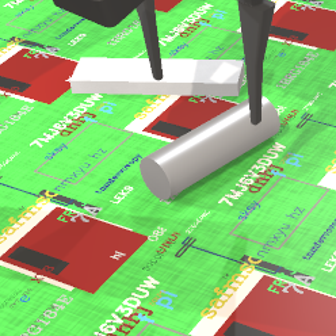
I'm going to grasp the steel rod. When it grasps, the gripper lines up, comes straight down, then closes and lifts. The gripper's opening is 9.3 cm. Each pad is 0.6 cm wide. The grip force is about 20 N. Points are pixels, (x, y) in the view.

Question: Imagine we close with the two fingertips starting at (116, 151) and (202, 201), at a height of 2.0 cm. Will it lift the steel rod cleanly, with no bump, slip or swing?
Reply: No
